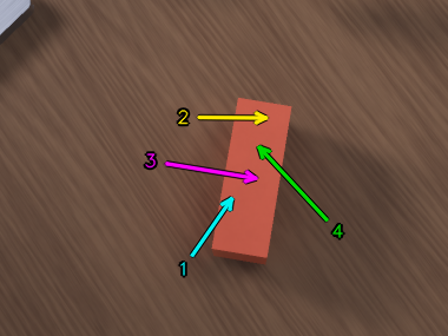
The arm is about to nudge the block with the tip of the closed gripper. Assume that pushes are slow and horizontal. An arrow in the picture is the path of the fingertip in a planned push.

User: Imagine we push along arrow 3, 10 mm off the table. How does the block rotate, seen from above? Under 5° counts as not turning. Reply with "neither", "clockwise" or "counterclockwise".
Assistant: clockwise
